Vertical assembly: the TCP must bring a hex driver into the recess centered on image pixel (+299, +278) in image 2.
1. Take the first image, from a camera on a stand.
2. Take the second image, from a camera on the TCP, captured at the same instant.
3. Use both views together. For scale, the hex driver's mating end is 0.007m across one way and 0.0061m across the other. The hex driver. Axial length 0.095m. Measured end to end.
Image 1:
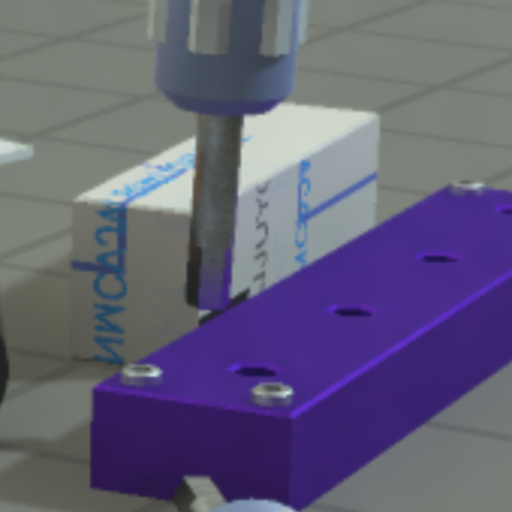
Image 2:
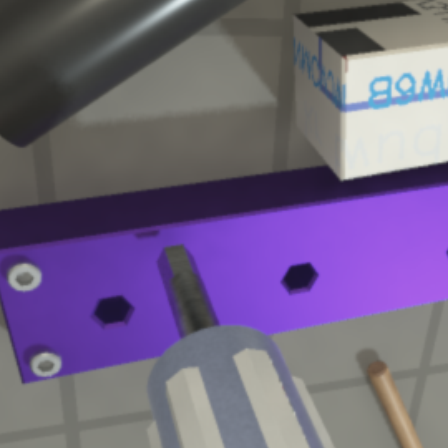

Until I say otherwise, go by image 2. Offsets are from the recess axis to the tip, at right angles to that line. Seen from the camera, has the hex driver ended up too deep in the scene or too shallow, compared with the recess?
Too shallow
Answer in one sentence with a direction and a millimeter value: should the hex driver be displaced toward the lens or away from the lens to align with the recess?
It should be displaced 22 mm away from the lens.
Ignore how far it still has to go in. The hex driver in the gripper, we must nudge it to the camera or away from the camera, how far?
Away from the camera, 22 mm.
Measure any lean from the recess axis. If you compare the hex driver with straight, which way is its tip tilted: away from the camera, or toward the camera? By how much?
Toward the camera, 2 degrees
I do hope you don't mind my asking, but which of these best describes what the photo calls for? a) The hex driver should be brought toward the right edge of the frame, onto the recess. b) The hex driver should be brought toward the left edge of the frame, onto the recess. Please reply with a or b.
a
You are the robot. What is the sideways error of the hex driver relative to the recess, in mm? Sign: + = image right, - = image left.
-21 mm
